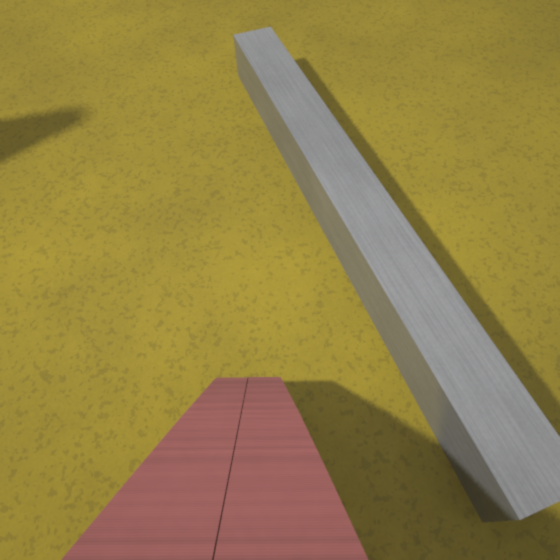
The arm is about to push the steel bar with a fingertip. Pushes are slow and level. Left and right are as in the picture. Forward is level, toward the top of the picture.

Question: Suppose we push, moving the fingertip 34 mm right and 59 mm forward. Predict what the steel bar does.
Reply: It slides, and turns counterclockwise by about 10° (seen from above).

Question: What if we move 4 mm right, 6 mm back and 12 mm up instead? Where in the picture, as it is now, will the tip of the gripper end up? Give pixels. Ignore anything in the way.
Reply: [263, 404]

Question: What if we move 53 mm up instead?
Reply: [210, 266]

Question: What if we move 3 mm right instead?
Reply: [260, 391]

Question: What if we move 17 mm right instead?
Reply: [320, 391]
